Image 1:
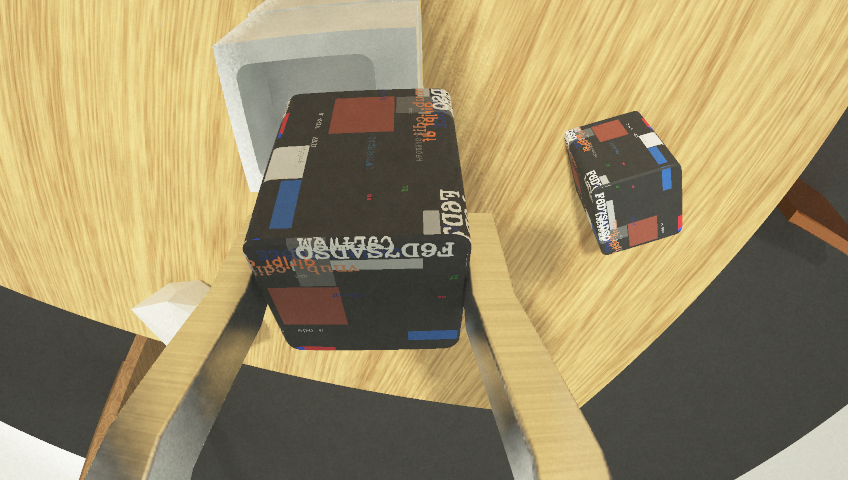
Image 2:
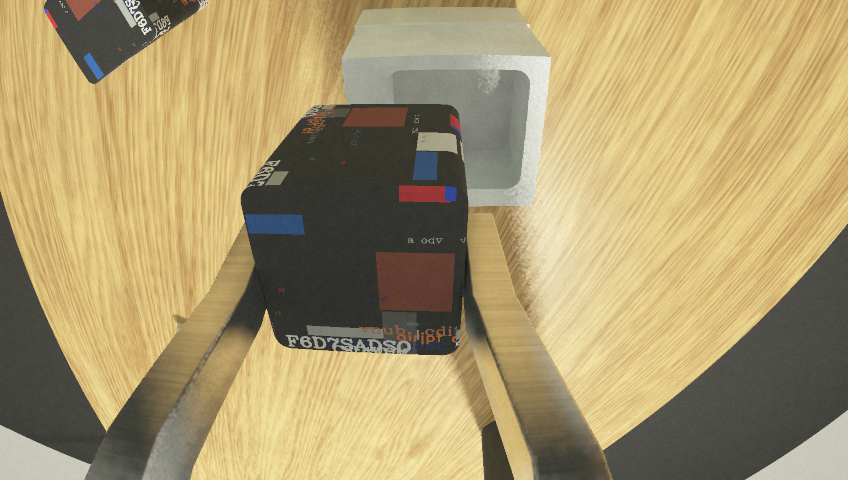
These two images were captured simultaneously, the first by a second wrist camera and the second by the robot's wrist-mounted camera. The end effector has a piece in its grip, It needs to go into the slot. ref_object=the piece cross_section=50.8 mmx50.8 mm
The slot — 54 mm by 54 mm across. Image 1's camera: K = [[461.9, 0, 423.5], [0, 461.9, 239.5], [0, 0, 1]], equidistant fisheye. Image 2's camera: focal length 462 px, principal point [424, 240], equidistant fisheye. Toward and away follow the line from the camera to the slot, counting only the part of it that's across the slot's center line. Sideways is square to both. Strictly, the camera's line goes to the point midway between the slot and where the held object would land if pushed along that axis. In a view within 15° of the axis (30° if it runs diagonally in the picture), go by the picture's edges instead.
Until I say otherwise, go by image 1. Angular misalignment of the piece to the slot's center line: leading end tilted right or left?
left

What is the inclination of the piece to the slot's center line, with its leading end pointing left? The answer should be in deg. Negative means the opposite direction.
4.5

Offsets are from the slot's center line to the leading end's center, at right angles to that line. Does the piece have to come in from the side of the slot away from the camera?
No

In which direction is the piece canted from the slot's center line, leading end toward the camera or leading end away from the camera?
toward

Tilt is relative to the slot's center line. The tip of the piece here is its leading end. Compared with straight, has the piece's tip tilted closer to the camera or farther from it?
Closer to the camera.

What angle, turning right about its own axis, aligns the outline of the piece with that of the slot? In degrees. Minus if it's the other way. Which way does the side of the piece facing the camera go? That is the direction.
-1.4

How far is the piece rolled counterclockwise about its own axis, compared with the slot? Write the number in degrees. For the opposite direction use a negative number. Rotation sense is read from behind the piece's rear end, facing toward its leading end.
-1.4
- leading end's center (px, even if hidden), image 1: [373, 153]
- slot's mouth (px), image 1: [310, 122]
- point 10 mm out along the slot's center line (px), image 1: [305, 134]
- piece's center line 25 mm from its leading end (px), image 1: [369, 205]
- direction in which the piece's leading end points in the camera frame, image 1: [-0.03, -0.76, 0.65]
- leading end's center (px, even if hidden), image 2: [383, 173]
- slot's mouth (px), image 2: [458, 133]
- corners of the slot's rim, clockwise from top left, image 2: [384, 71], [531, 70], [519, 188], [393, 190]
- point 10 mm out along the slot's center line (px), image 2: [459, 145]
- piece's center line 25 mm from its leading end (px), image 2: [374, 208]
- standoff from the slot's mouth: 27.1 mm
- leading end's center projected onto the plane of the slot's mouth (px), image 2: [388, 136]
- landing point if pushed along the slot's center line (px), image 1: [379, 117]

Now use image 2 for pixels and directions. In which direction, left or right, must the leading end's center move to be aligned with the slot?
right

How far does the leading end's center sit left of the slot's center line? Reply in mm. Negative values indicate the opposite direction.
27.4
